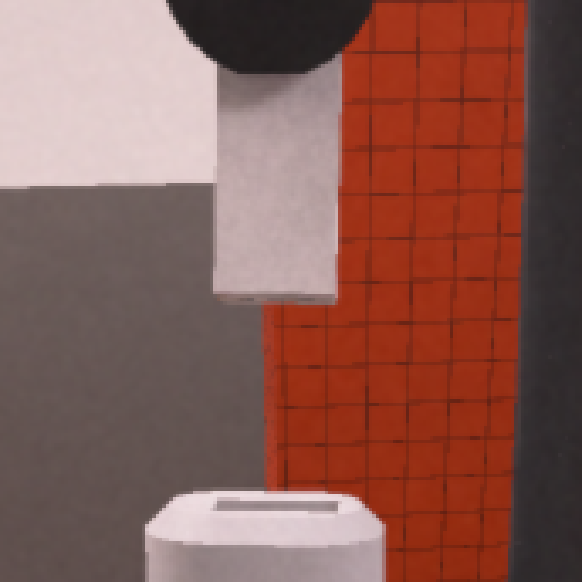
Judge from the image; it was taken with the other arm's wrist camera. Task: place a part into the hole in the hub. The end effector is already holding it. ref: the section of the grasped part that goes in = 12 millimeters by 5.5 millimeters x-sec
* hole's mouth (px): [276, 505]
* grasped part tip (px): [276, 299]
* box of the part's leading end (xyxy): [213, 294, 336, 305]
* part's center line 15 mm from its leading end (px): [279, 146]
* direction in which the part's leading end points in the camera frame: [-0.02, 1.00, 0.09]
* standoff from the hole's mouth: 19.8 mm
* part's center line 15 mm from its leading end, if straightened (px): [276, 142]
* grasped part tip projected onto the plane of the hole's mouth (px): [275, 495]

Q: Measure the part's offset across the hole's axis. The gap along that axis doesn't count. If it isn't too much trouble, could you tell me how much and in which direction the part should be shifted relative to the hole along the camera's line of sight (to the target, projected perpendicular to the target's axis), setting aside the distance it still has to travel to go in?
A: 6.1 mm toward the camera

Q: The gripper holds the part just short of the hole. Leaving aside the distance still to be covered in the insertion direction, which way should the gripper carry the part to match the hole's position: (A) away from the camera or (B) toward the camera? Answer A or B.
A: B

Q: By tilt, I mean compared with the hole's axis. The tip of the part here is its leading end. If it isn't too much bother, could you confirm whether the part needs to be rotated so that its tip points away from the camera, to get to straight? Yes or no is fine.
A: Yes

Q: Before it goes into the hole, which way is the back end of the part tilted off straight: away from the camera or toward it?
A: The back end is tilted 10° away from the camera.

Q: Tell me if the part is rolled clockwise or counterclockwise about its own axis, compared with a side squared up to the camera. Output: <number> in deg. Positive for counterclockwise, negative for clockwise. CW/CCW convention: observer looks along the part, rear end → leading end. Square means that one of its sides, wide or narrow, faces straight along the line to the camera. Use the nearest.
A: -4

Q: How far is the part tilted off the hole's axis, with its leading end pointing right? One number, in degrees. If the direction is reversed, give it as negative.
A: -1
